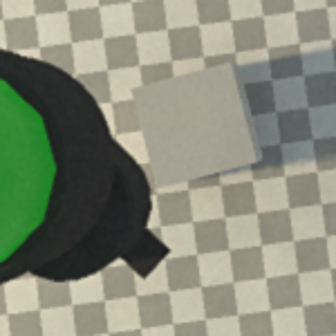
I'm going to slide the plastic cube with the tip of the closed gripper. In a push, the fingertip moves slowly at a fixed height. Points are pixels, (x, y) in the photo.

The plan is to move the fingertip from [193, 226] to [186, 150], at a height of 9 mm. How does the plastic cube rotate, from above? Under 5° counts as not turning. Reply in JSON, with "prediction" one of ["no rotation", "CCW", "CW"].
{"prediction": "CW"}

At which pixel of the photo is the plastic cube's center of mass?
[199, 124]

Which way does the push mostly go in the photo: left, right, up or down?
up
